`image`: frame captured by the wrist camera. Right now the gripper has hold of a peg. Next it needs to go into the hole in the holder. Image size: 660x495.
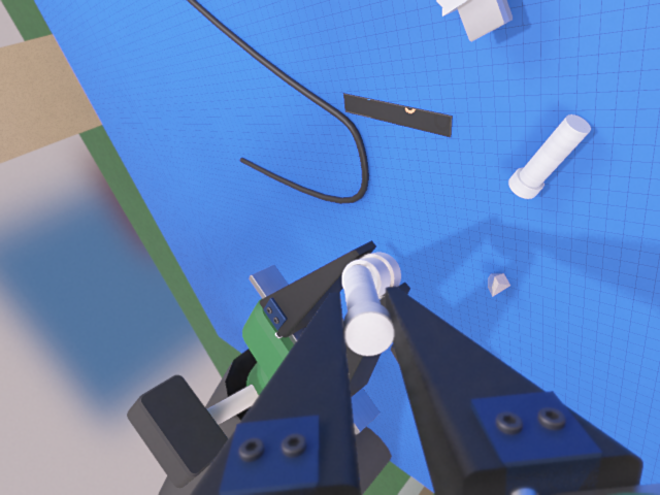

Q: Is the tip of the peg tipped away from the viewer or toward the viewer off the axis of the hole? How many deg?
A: 24° away
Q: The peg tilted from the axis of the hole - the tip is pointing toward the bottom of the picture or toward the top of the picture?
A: up
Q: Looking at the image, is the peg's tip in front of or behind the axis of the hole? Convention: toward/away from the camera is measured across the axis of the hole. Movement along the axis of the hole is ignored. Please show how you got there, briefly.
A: Tip at (357,278), hole at (360,281)
Gap along the axis ≈ 4.9 mm
Pushed straight in, it lands at (362,276)
Its miss has a component of 3.2 px toward the viewer
Scale that way ≈ 1.86 px/mm
Offset = 3.2 / 1.86 = 1.7 mm
So: in front
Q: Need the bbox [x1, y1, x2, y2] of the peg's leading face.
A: [343, 265, 372, 291]
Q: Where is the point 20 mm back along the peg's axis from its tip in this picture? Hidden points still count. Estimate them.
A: (361,297)
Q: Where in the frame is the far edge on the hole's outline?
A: (346,286)
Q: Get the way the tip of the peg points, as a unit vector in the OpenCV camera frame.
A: [-0.03, -0.33, 0.94]
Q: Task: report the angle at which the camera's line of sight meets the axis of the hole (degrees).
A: 27
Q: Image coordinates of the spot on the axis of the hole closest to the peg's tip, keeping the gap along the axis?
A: (356,283)
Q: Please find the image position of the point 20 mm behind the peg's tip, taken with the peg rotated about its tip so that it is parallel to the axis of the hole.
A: (337,285)
